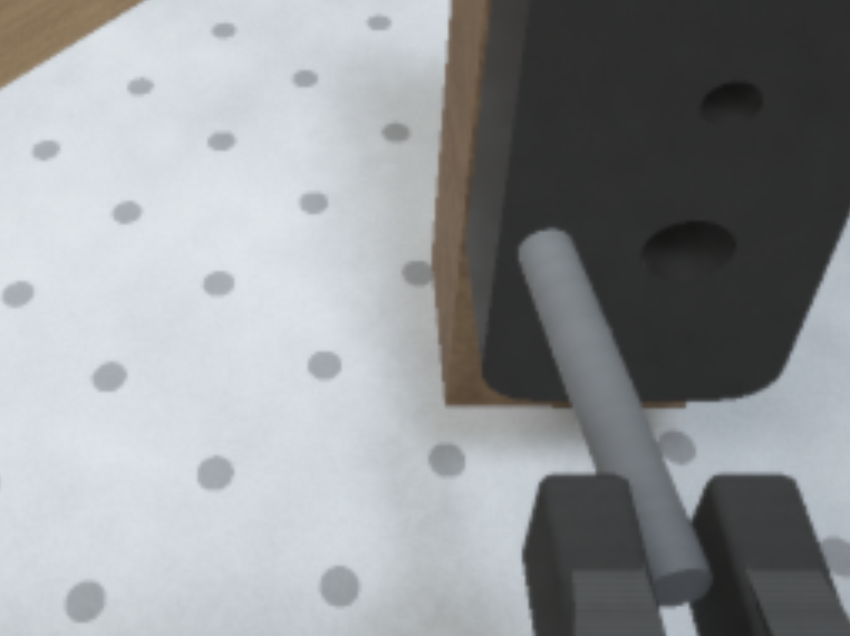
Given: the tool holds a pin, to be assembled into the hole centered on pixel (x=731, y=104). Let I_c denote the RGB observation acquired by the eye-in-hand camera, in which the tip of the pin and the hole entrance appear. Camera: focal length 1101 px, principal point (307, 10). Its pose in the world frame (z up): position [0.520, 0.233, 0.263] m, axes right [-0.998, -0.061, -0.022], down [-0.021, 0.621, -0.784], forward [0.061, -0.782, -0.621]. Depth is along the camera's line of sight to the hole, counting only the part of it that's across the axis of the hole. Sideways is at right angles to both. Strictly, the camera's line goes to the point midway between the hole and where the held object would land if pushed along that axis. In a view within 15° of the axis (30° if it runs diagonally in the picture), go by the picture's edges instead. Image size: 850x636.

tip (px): (545, 249)
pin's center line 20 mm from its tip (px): (607, 408)
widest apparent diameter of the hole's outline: 65 px
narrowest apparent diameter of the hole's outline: 43 px
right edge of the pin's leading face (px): (571, 239)
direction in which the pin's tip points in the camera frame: [-0.12, -0.57, 0.81]
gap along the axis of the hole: 12 mm
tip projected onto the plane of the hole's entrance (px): (529, 165)
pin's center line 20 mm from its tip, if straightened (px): (577, 415)

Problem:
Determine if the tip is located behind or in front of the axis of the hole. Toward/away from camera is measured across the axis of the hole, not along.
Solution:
behind

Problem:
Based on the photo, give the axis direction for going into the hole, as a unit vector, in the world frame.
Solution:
[0.05, -1.00, 0.00]

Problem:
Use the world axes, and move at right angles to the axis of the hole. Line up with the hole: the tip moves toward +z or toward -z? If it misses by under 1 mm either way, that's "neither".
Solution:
+z

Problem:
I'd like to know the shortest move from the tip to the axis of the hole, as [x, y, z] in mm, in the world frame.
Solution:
[-21.6, -1.0, 9.7]

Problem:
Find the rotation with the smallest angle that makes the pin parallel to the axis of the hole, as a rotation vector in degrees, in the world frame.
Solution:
[-3, 0, -8]
